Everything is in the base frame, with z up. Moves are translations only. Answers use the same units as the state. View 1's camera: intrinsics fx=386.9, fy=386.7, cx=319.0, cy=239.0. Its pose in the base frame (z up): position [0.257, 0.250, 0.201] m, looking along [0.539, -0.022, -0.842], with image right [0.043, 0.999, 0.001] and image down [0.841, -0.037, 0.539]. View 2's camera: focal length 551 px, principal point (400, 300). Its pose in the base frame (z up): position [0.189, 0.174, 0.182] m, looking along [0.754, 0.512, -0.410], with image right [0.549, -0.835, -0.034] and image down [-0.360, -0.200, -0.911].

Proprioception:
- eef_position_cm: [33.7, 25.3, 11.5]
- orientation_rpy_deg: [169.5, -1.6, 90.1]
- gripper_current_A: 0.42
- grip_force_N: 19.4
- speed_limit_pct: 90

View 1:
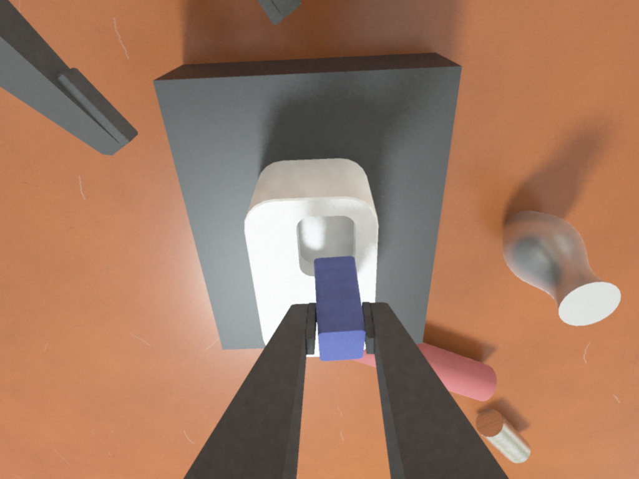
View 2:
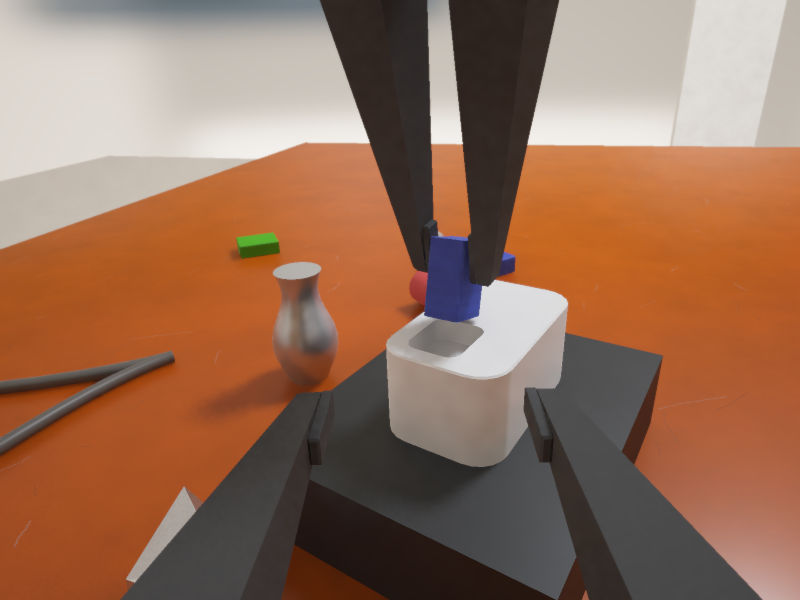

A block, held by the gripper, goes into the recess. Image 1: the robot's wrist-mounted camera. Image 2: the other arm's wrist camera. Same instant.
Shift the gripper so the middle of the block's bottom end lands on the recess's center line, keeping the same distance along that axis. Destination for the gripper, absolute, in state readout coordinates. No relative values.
[32.9, 25.1, 11.5]
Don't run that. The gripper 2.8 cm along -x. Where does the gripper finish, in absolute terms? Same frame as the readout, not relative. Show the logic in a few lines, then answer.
Now at [33.7, 25.3, 11.5]
Move by [-2.8, 0.0, 0.0]
x: 33.7 - 2.8 = 30.9
y: 25.3 + 0.0 = 25.3
z: 11.5 + 0.0 = 11.5
Answer: [30.9, 25.3, 11.5]
